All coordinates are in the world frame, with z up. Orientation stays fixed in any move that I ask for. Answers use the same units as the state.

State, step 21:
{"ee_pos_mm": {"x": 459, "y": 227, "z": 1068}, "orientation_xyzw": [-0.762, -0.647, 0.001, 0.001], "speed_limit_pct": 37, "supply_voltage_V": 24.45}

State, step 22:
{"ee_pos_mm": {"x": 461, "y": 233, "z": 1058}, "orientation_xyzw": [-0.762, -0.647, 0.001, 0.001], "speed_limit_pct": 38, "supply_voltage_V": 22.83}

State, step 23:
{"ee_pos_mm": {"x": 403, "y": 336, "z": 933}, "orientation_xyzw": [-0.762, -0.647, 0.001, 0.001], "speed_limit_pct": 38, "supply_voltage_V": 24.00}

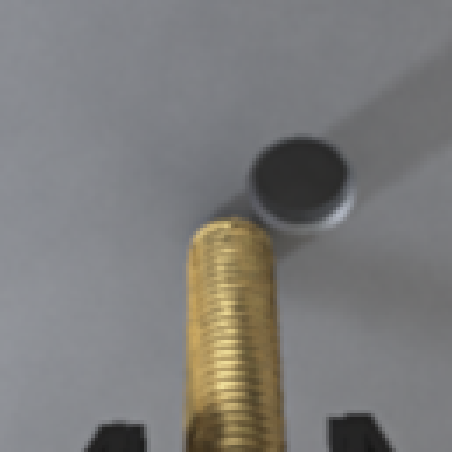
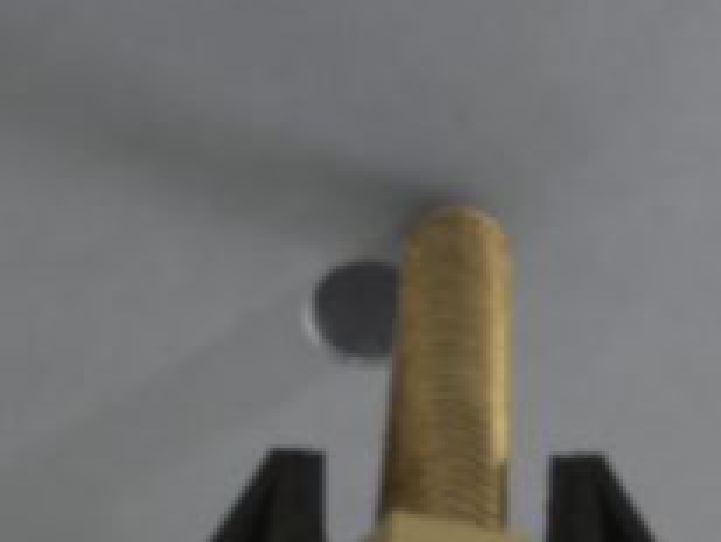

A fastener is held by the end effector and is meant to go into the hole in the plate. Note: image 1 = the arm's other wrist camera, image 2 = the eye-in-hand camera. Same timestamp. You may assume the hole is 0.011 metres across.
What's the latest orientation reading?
[-0.762, -0.647, 0.001, 0.001]
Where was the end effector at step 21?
{"x": 459, "y": 227, "z": 1068}
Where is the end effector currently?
{"x": 403, "y": 336, "z": 933}
